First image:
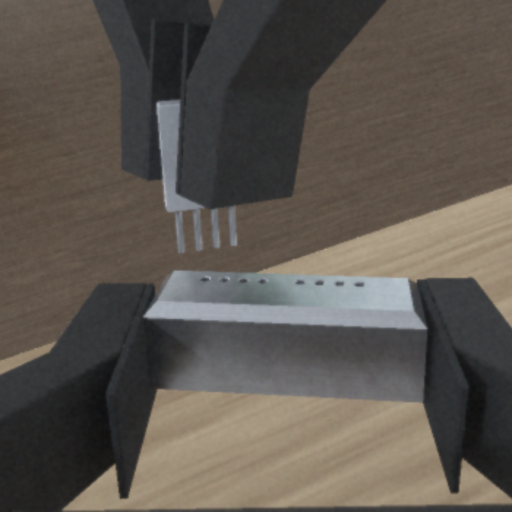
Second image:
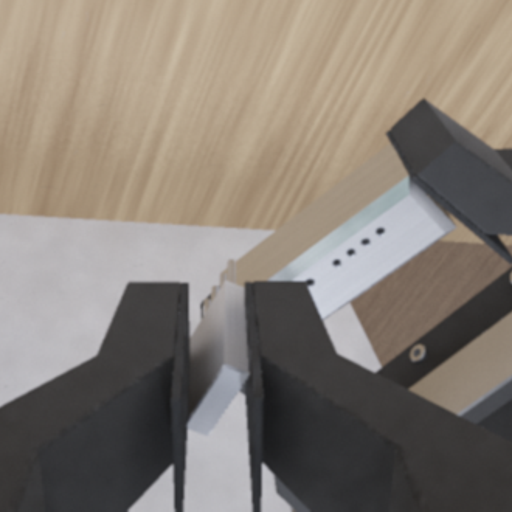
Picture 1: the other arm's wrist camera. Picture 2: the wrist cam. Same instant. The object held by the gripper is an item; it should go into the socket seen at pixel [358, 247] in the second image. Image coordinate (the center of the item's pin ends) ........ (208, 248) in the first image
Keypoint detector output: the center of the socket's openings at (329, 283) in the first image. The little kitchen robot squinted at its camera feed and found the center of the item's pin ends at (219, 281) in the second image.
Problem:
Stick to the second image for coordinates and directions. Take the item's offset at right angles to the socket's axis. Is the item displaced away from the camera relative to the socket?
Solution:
Yes
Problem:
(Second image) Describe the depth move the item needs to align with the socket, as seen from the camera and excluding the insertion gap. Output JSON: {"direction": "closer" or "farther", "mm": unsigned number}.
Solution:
{"direction": "closer", "mm": 2.8}
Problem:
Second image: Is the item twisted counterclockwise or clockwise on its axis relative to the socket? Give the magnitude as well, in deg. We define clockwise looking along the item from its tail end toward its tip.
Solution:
21 degrees counterclockwise
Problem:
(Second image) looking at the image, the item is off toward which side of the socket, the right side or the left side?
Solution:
the left side
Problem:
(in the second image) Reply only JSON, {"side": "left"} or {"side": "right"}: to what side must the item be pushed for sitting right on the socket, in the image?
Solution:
{"side": "right"}
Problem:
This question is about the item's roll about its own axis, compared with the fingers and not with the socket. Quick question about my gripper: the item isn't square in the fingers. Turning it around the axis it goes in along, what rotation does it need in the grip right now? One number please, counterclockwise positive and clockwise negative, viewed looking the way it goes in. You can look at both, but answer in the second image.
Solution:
26°
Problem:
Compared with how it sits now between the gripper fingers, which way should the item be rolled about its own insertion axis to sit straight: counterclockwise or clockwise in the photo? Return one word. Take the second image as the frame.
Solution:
counterclockwise
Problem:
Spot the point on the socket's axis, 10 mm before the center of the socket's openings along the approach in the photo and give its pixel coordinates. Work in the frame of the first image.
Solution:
(330, 231)
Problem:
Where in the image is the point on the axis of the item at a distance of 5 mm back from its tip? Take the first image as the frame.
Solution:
(206, 224)
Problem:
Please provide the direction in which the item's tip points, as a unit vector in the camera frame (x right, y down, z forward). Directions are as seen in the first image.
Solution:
[0.03, 0.96, 0.28]
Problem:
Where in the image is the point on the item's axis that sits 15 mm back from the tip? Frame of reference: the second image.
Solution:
(217, 335)
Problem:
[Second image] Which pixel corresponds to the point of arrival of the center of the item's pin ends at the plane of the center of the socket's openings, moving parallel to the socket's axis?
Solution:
(219, 280)
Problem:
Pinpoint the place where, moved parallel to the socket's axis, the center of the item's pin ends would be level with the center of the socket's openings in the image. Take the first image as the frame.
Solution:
(208, 249)
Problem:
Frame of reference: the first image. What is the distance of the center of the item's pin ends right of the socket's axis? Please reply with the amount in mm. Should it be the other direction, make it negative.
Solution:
-22.7
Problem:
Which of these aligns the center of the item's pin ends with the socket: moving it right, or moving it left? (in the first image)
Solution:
right
